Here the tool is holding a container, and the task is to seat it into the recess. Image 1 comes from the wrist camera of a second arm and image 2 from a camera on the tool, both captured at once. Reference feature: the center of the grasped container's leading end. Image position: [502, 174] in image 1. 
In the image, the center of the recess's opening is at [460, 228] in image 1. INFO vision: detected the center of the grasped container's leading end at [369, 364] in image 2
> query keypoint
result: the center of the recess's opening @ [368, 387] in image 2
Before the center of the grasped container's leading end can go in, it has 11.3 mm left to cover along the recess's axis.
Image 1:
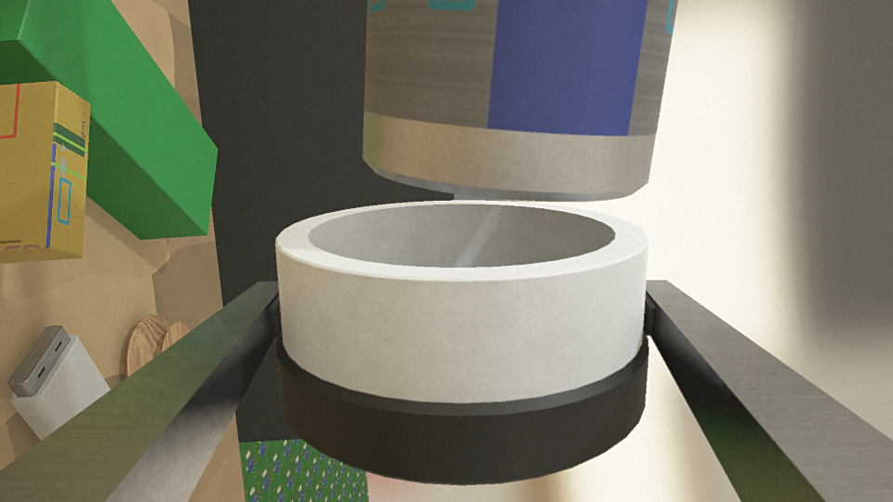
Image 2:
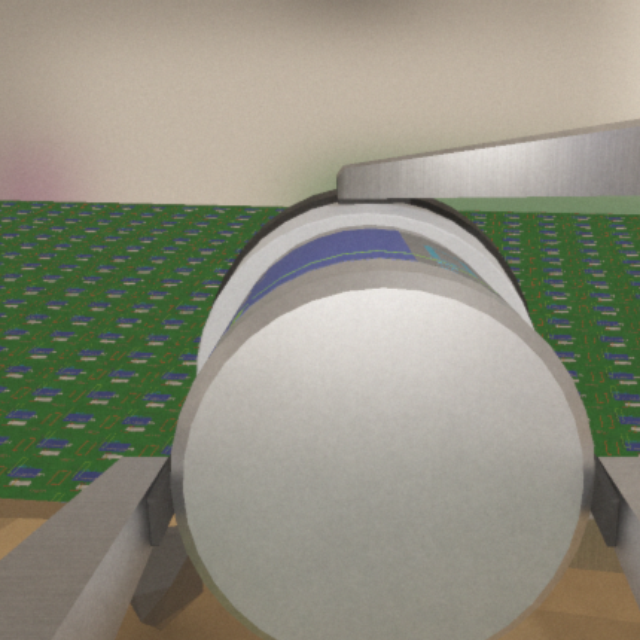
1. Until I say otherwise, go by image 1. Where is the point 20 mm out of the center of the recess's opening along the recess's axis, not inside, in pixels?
[460, 131]
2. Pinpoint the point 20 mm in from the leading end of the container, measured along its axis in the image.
[512, 73]
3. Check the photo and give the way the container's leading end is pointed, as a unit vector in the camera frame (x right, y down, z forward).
[-0.07, 0.96, 0.28]
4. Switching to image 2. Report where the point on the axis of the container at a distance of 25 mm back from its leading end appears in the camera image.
[372, 394]
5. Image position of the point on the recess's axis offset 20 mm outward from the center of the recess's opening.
[367, 418]
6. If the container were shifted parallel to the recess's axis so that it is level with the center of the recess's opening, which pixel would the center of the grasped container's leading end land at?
[369, 349]
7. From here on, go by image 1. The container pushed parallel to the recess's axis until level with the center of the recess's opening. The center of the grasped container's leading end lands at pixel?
[502, 228]
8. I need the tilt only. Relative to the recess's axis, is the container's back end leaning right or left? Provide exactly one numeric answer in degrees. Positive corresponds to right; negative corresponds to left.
4.8
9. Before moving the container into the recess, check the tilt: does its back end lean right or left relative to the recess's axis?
Right
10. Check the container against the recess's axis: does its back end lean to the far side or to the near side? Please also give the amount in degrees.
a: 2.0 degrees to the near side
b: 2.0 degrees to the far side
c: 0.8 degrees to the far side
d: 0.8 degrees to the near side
a
